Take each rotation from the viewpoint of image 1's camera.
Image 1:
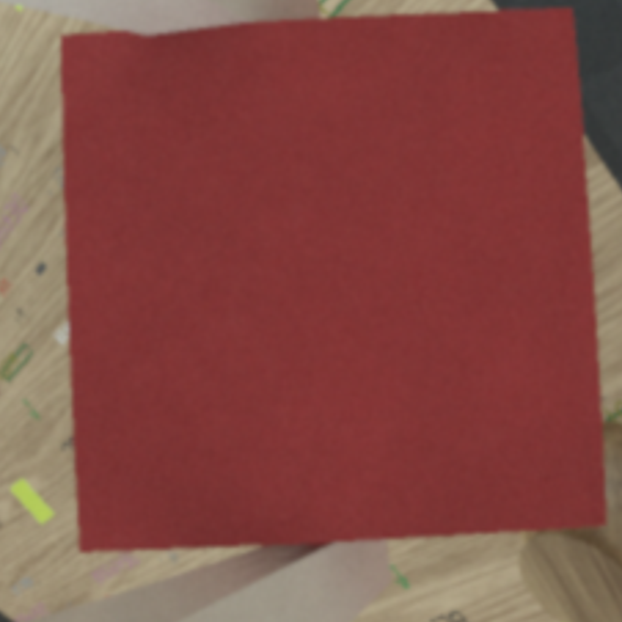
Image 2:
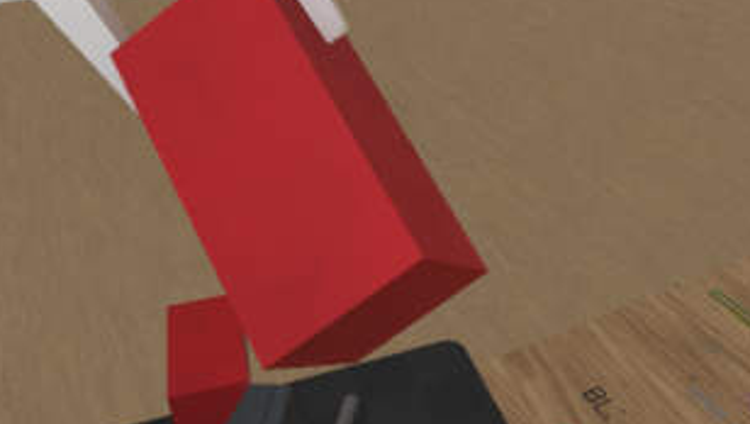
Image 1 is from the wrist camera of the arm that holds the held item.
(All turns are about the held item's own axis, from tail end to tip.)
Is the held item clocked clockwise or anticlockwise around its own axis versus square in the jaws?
clockwise
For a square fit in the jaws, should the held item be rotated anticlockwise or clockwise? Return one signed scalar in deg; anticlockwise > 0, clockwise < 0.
4
